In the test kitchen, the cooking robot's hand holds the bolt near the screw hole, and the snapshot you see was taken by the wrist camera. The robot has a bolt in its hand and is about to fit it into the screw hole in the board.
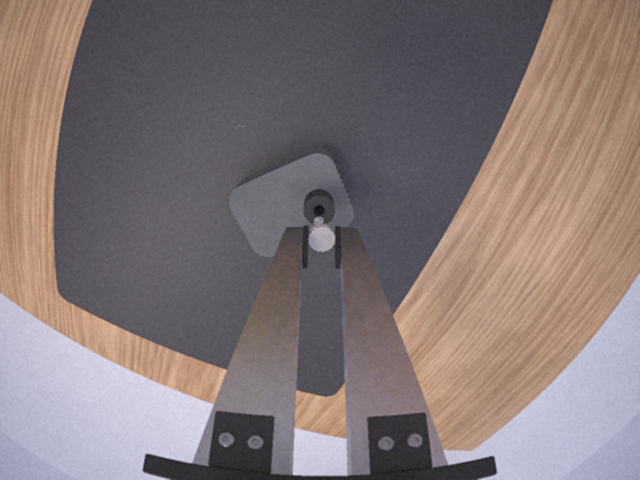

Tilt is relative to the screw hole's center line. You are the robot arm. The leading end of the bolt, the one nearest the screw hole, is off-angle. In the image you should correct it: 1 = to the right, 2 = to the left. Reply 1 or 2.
1
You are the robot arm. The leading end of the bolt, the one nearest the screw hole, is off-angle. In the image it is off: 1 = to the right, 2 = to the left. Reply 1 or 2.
2
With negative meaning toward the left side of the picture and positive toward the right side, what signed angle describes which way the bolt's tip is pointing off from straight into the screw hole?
-3°
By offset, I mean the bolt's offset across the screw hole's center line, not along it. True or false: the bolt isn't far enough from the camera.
True
